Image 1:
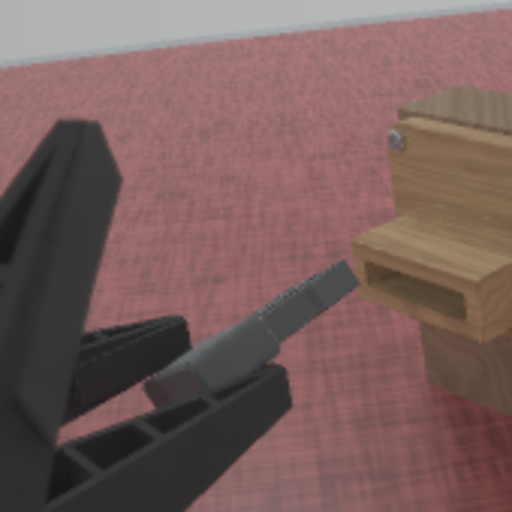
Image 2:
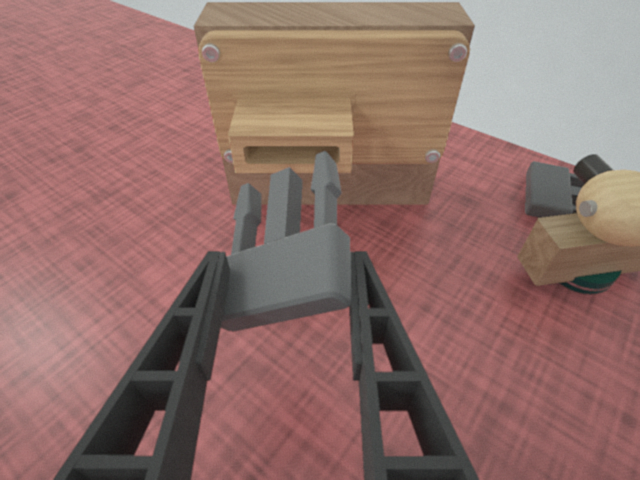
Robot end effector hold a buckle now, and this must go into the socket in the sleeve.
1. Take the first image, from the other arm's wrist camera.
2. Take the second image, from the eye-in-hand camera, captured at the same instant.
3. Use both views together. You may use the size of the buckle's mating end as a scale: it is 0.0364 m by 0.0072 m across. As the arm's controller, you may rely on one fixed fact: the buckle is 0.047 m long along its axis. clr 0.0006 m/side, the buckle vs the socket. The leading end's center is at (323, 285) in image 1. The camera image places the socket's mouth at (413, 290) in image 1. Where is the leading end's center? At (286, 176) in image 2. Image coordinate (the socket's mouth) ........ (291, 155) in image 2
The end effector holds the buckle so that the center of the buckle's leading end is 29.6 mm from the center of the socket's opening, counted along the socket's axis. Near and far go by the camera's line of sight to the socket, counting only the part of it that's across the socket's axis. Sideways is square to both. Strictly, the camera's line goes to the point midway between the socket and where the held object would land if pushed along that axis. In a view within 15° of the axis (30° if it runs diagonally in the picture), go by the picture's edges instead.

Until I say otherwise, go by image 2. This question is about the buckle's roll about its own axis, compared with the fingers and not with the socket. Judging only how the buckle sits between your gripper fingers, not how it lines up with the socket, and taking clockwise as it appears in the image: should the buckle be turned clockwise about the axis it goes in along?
Yes

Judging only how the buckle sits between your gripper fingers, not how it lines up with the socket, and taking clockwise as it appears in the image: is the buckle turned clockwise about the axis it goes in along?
No

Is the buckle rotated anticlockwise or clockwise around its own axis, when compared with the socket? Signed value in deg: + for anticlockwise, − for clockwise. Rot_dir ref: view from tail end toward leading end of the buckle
31

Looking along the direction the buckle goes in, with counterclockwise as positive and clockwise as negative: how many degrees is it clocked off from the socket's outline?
31°

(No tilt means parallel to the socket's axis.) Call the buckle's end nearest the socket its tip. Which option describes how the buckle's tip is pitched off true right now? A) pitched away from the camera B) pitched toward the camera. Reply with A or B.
B

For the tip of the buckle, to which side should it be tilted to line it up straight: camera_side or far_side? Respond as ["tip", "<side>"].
["tip", "far_side"]

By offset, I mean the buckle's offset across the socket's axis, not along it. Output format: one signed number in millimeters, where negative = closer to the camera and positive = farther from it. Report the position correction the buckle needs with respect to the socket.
13.1

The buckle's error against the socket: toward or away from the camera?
Toward

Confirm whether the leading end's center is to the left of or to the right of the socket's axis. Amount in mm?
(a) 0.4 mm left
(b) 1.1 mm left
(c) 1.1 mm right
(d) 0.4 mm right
b

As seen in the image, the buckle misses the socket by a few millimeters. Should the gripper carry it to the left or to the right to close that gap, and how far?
To the right, 1.1 mm
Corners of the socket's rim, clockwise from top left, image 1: (363, 259), (464, 293), (467, 322), (367, 286)
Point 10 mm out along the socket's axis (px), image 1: (386, 303)
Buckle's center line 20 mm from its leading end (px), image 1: (262, 330)
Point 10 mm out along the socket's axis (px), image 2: (290, 171)
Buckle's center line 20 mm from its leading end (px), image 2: (283, 228)
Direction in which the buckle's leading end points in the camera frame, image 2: [0.01, -0.85, 0.52]
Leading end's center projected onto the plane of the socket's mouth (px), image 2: (291, 125)
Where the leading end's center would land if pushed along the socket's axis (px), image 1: (410, 245)
